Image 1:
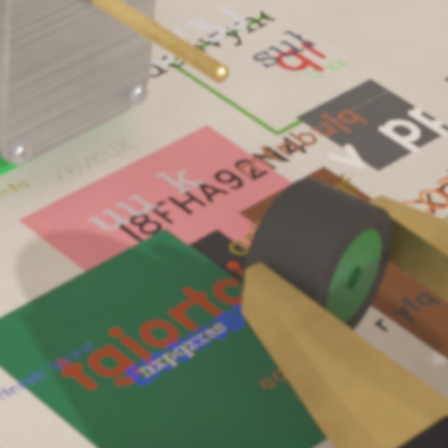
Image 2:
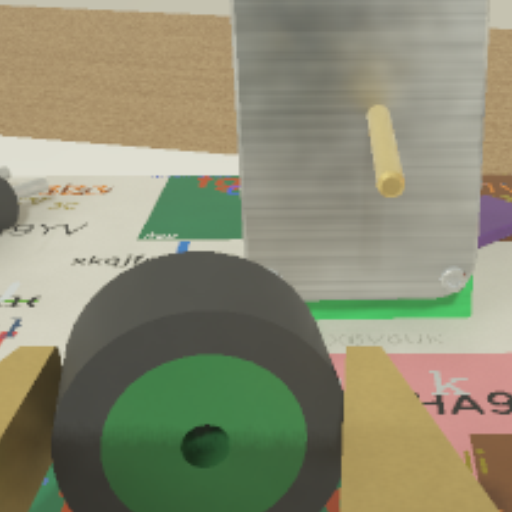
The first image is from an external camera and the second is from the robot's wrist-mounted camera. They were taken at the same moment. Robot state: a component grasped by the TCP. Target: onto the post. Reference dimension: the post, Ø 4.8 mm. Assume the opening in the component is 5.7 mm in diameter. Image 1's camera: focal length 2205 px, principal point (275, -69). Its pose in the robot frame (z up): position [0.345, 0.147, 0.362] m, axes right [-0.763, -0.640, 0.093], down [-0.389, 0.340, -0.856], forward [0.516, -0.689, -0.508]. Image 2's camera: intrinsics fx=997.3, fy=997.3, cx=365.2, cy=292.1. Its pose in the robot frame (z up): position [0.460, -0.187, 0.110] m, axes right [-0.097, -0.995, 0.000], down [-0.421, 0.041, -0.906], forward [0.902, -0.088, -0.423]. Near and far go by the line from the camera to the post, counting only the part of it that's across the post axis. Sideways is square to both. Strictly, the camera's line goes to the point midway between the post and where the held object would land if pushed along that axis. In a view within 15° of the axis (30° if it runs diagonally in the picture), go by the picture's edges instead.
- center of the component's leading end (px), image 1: (281, 244)
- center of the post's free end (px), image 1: (224, 76)
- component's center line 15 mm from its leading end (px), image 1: (336, 269)
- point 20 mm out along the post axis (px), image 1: (283, 113)
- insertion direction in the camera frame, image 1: [-0.72, -0.41, 0.56]
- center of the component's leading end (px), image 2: (196, 369)
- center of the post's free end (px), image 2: (391, 186)
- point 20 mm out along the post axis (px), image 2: (399, 228)
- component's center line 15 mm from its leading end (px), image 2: (203, 426)
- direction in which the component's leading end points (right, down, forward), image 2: [-0.21, -0.38, 0.90]
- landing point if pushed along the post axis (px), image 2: (228, 236)
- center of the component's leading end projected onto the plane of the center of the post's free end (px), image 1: (139, 148)
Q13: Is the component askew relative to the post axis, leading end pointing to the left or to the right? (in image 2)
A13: left
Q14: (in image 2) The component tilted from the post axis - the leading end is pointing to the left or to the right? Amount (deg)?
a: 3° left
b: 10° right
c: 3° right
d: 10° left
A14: d
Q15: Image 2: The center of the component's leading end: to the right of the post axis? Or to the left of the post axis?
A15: left
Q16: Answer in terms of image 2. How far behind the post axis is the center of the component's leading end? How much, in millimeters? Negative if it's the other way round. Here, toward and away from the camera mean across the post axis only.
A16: 10.6
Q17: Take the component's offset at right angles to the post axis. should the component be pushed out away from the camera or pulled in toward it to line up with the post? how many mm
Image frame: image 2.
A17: pulled in toward the camera, 10.6 mm
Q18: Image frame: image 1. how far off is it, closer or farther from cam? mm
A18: closer, 14.2 mm
